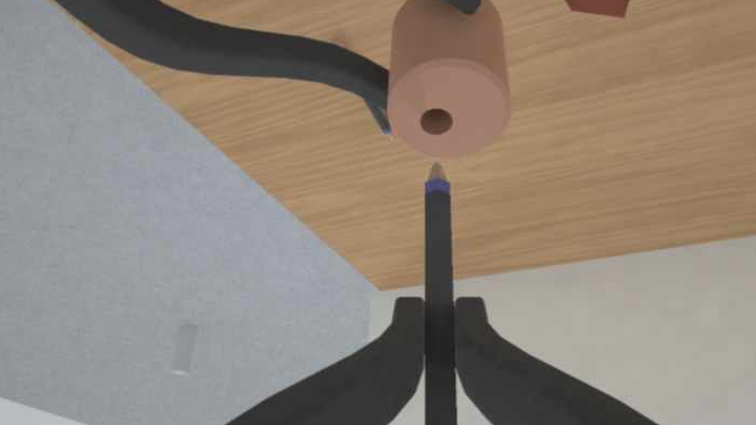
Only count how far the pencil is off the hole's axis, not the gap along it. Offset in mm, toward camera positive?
-4.3 mm
